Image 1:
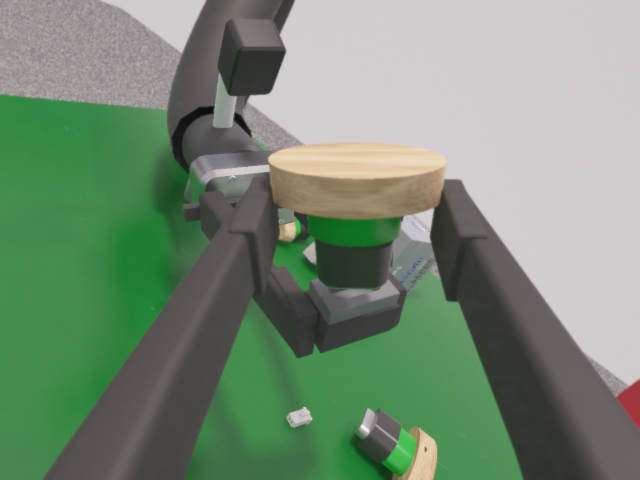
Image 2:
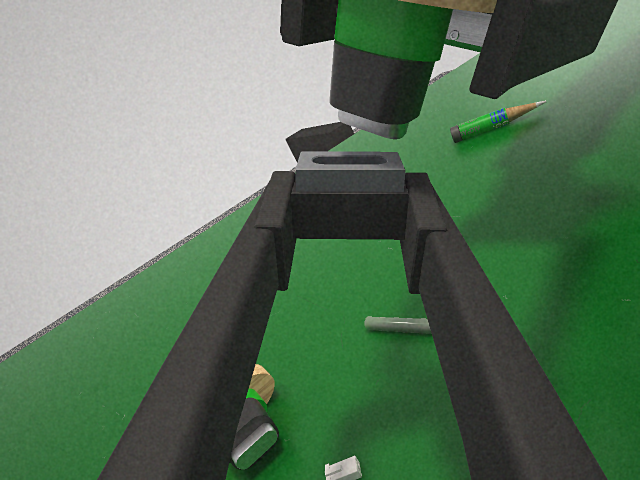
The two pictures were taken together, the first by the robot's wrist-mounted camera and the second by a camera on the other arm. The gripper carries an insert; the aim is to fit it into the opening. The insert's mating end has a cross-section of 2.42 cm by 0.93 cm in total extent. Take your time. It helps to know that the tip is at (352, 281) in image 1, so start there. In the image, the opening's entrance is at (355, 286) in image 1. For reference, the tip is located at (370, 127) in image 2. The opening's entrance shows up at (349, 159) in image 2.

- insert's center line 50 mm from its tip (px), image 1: (356, 165)
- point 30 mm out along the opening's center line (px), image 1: (371, 230)
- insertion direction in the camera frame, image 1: [-0.15, 0.78, 0.61]
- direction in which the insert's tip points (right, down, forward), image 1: [0.02, 0.83, 0.56]
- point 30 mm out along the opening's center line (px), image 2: (351, 60)
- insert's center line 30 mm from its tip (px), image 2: (389, 26)
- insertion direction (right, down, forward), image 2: [0.01, 0.88, 0.47]
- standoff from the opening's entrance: 9.5 mm
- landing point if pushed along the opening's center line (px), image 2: (369, 155)
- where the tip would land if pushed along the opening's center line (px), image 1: (347, 298)

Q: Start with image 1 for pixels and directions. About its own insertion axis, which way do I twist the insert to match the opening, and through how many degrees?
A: Counterclockwise, through 31.3 degrees.

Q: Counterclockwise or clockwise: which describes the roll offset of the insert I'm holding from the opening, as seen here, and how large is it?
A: Clockwise, 31.3°.

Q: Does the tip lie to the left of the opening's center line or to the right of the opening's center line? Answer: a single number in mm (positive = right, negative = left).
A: -1.8

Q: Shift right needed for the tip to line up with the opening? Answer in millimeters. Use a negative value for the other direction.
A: 1.8

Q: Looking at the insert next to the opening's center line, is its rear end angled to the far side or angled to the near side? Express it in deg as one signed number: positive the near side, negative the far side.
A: -1.3

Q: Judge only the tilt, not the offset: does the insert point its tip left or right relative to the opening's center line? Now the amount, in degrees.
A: right, 10.7°

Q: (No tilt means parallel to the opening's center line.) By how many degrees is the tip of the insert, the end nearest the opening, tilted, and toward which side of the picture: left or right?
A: 10.7° to the right

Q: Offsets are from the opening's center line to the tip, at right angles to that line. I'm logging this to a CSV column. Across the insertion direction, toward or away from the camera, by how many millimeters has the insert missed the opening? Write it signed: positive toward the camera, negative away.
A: 8.3

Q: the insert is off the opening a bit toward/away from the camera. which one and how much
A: toward, 8.3 mm

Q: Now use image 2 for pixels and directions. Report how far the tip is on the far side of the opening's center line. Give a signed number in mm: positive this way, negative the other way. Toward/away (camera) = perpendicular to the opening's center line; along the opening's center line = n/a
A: 5.4

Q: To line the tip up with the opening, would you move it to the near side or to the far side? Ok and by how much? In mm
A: near side, 5.4 mm
